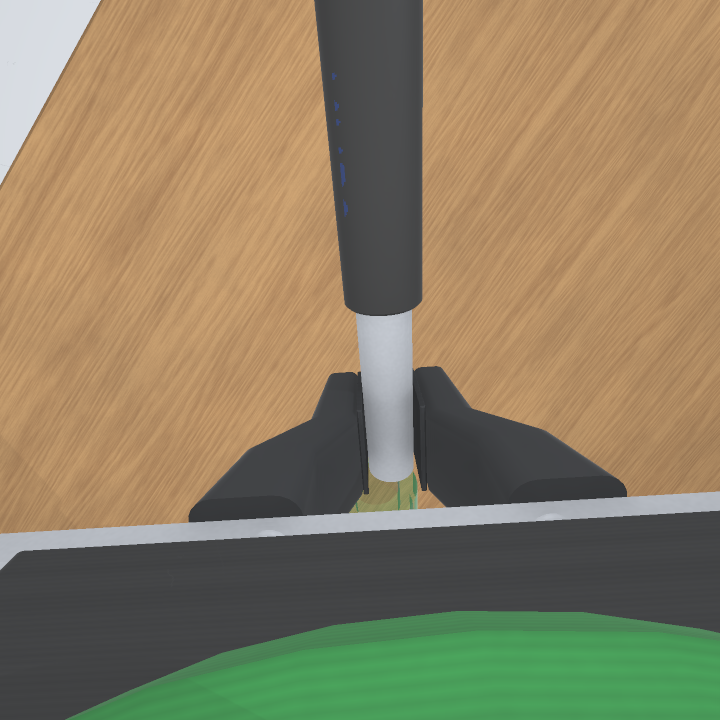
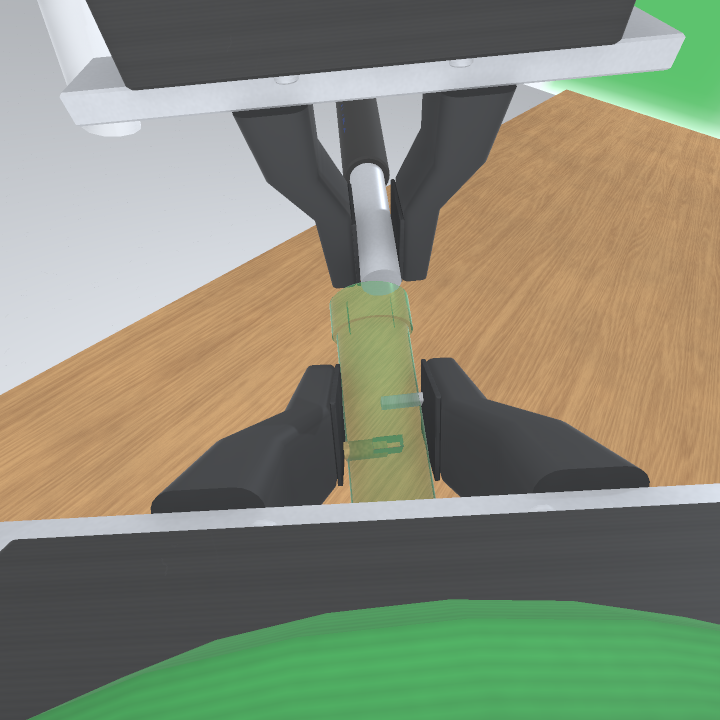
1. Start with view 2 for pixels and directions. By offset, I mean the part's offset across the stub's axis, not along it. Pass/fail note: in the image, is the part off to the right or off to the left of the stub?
Off to the left

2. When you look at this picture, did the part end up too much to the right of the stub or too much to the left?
left

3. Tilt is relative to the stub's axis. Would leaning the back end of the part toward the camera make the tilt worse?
No
